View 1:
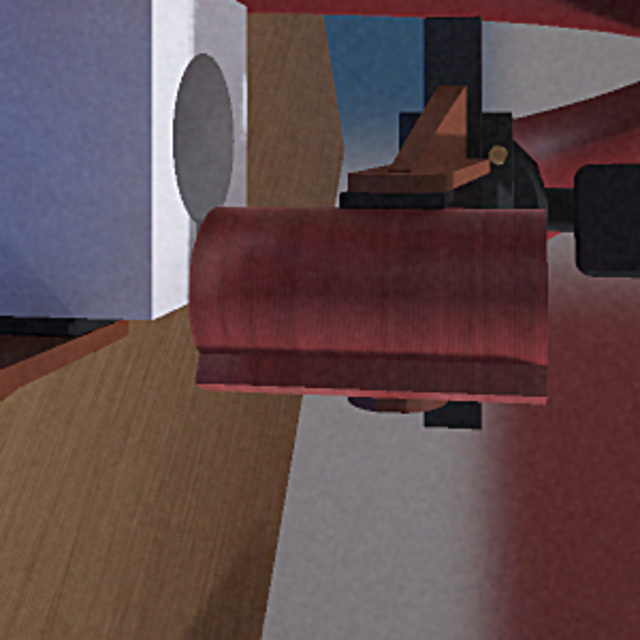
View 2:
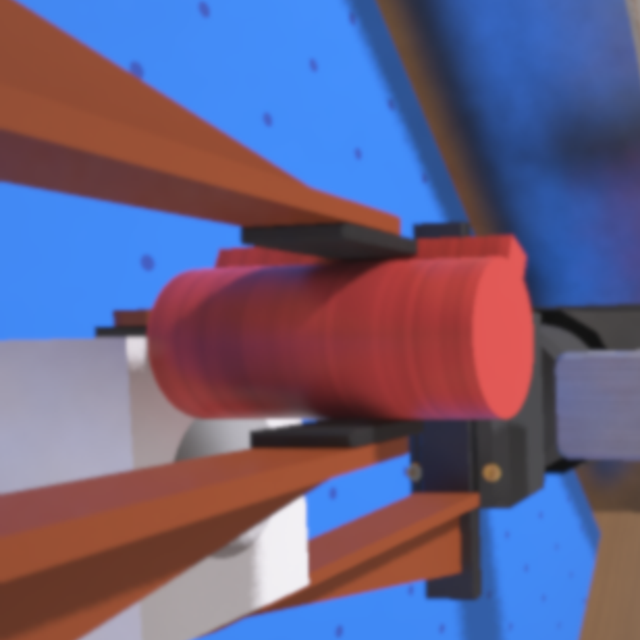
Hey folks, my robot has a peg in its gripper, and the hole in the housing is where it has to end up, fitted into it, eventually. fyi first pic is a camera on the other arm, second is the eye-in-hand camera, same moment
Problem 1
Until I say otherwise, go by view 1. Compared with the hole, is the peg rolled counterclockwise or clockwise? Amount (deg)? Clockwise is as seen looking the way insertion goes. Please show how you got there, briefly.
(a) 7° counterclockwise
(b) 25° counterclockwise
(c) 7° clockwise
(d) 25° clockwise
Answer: Across its tip, its midline runs from (203, 373) to (229, 200)
Matched to the hole, that would run from (217, 372) to (217, 194)
So it's rolled about 25° clockwise
=> d

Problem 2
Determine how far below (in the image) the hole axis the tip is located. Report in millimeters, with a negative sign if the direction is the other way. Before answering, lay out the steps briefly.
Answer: Tip at (217, 283), hole at (206, 139)
Gap along the axis ≈ 0.1 mm
Pushed straight in, it lands at (216, 283)
Its miss has a component of 143.4 px down in the image
Scale that way ≈ 7.71 px/mm
Offset = 143.4 / 7.71 = 18.6 mm
=> 18.6

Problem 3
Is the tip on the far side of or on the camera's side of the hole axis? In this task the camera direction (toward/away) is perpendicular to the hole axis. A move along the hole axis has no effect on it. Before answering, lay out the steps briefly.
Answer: View 1: tip at (217, 283), hole at (206, 139)
View 2: tip at (206, 344), hole at (230, 479)
Let g be the gap along the axis, d the offset away from view 1's camera, and s the offset downward in view 1
s ≈ 18.6 mm
In view 1 it looks 1.3 mm out along the axis: 0.94 g + 0.35 d - 0.03 s = 1.3
In view 2 it looks -4.1 mm out along the axis: 0.79 g - 0.61 d - 0.06 s = -4.1
Solving: g = 0.1 mm, d = 5.0 mm
=> Far side

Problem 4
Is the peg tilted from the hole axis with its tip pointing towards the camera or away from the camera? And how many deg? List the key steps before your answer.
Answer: If it were straight, the peg would be seen about 71° from end-on
It's seen about 71° from end-on
Its rear end leans 71 - 71 = 0°
=> 0°

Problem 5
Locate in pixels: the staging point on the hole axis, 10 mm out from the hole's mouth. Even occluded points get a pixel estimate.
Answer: (282, 139)

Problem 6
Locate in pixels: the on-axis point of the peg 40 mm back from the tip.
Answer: (523, 290)

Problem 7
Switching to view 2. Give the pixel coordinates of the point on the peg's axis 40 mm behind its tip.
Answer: (486, 338)

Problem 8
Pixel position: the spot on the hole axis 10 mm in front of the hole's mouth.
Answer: (295, 479)

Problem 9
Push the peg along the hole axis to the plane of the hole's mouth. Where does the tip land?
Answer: (205, 344)

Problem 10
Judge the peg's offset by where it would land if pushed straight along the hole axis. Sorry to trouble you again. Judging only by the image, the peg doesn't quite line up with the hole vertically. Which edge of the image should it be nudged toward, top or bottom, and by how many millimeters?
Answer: Bottom, 18.6 mm

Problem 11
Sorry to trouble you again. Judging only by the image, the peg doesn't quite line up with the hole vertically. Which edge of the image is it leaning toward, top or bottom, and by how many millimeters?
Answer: Top, 18.6 mm
